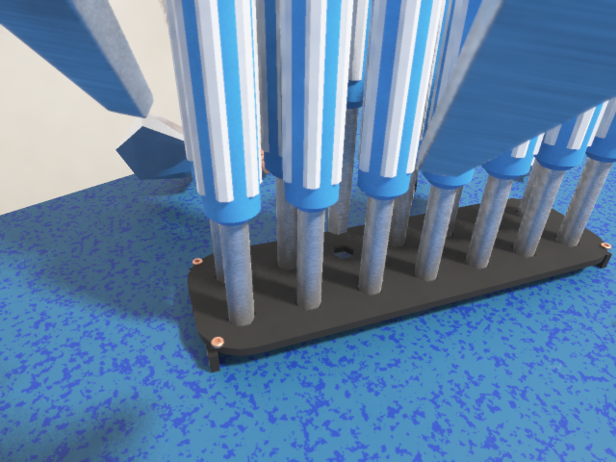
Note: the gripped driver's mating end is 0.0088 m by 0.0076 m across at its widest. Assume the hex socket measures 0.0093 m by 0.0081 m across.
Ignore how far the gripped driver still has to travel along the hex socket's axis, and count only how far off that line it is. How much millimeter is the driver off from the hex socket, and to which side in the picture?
3.5 mm to the left
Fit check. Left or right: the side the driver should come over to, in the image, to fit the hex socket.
Right
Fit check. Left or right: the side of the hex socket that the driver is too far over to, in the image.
Left
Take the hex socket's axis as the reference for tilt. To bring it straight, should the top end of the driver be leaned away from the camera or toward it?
Lean it 3 degrees toward the camera.
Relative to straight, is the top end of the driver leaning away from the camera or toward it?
It leans 3 degrees away from the camera.
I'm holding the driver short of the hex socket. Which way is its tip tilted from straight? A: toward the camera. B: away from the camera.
A
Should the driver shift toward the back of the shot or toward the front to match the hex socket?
Toward the back
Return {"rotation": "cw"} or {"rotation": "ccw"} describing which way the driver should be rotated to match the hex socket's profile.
{"rotation": "cw"}
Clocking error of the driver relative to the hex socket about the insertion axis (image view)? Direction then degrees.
CCW 10 deg
